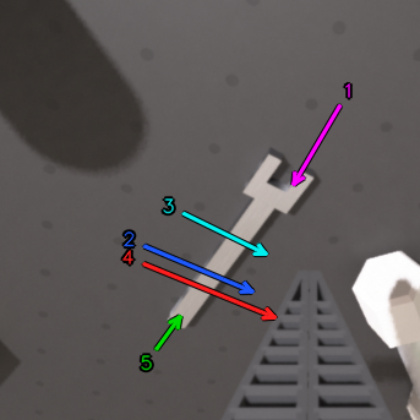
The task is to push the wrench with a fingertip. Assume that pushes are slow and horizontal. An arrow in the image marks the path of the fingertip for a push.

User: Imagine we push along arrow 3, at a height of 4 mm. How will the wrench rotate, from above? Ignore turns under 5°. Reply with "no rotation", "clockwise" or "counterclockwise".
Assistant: clockwise
